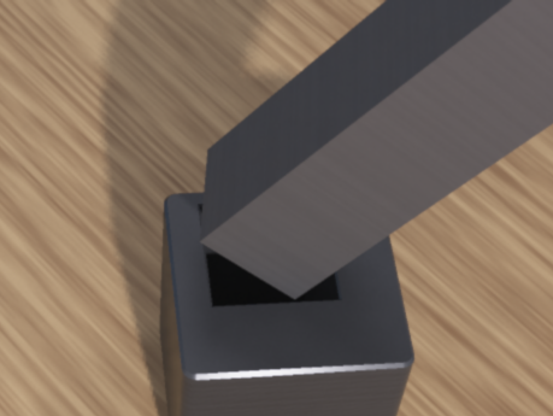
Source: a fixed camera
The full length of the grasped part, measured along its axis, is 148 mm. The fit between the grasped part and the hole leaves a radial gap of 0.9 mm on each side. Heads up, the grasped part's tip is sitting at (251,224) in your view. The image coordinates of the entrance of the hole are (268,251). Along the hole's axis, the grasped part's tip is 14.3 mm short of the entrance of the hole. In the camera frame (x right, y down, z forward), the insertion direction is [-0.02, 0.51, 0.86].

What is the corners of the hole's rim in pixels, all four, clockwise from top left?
(199,205), (321,199), (339,298), (212,305)
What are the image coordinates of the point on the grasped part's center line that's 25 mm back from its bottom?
(303,184)
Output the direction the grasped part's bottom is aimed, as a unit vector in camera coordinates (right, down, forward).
[-0.62, 0.40, 0.68]
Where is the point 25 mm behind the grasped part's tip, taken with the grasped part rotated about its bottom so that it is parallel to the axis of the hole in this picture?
(257,172)
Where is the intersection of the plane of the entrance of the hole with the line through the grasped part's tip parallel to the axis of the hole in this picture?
(247,251)
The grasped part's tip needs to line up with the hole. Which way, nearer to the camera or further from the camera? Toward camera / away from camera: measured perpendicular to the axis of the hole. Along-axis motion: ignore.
Further
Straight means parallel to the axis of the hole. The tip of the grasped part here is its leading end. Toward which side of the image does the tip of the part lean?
Left
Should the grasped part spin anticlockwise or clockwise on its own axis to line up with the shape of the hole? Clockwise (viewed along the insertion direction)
Anticlockwise
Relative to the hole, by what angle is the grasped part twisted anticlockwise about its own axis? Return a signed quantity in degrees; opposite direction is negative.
-10
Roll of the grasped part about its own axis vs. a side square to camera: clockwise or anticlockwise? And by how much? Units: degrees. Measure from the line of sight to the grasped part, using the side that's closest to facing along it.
Anticlockwise, 34°
